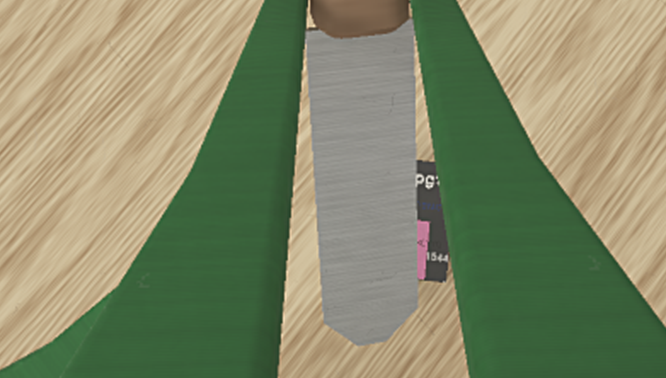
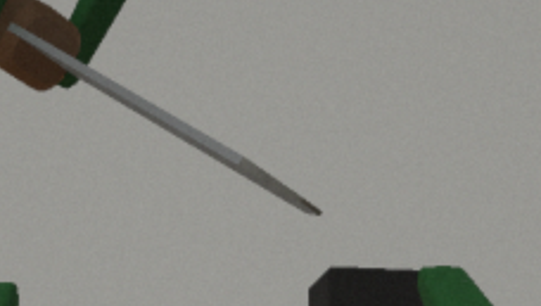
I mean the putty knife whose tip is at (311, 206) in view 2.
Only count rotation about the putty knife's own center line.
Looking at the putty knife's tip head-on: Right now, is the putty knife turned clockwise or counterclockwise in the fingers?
Clockwise
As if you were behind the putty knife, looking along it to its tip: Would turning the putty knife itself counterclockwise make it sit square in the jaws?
No
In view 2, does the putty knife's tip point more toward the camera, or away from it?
Toward
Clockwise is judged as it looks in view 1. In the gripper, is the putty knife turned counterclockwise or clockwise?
Counterclockwise
